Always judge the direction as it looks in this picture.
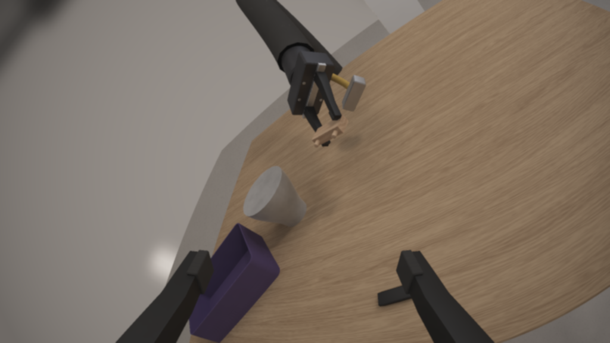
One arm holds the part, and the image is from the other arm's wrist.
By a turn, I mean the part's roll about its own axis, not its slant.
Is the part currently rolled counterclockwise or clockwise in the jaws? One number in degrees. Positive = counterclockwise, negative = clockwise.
-30

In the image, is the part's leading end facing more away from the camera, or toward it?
Toward
